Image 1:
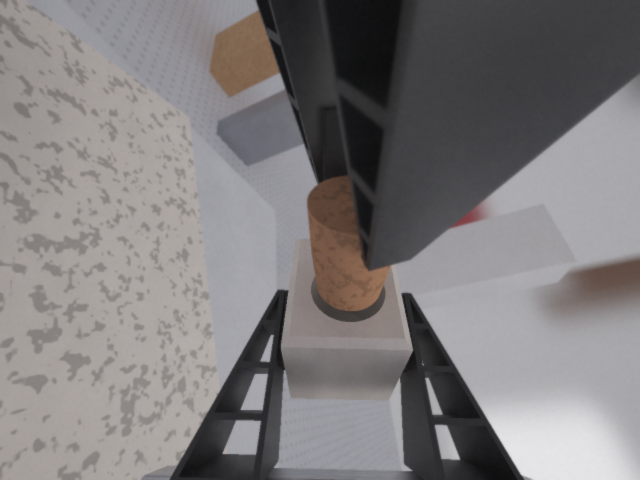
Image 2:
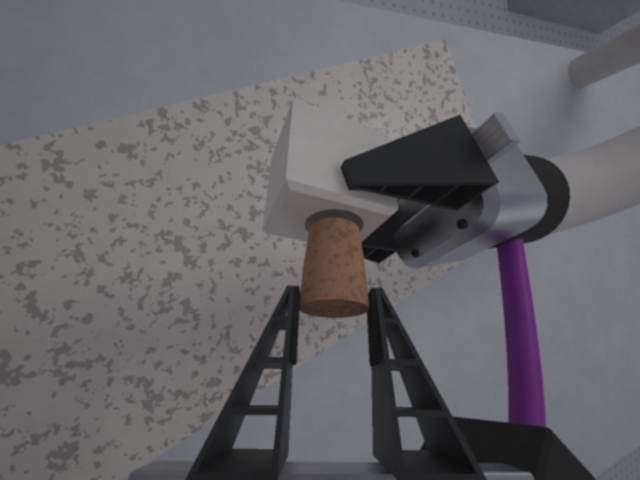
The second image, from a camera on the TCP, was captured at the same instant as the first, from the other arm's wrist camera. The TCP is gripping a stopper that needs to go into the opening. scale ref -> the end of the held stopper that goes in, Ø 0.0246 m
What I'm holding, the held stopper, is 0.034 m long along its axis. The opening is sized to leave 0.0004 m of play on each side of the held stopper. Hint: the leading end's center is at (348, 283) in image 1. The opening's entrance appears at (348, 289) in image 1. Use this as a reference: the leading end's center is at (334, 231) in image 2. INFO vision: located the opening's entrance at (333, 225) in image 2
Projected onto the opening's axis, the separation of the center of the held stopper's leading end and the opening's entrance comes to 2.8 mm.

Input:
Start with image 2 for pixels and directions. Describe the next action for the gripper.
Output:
It's lined up and straight, so guide it straight in.
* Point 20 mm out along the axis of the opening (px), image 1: (352, 247)
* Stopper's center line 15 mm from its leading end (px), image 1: (352, 252)
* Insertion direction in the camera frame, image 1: [-0.02, 0.72, 0.69]
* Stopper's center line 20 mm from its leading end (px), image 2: (334, 275)
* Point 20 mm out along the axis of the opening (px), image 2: (334, 268)
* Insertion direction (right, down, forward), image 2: [0.00, -0.88, 0.47]
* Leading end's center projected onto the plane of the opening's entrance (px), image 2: (333, 225)
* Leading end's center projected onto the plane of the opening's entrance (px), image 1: (348, 289)

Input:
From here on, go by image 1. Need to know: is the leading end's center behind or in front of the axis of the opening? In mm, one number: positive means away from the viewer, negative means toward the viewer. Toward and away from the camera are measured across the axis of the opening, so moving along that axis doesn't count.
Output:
0.0

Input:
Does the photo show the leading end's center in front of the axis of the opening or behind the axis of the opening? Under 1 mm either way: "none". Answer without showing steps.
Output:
none
